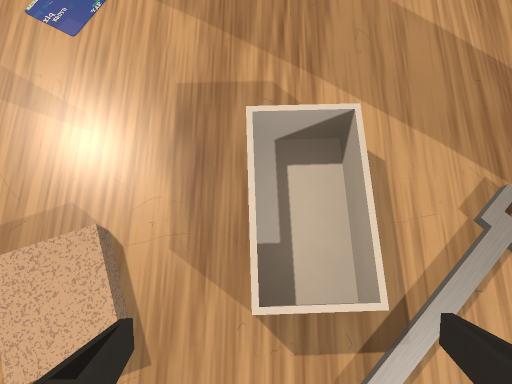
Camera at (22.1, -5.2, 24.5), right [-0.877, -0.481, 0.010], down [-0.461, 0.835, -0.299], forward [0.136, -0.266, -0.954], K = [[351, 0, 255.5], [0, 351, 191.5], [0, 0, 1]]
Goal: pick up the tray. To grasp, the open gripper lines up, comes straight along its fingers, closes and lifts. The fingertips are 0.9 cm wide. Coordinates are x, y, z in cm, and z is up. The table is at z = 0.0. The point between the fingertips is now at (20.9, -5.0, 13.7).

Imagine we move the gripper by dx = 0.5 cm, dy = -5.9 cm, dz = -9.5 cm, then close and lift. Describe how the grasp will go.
It's held firmly, and lifts cleanly.

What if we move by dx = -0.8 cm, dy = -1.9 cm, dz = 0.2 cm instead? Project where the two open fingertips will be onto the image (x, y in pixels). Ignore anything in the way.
(190, 286) and (488, 281)
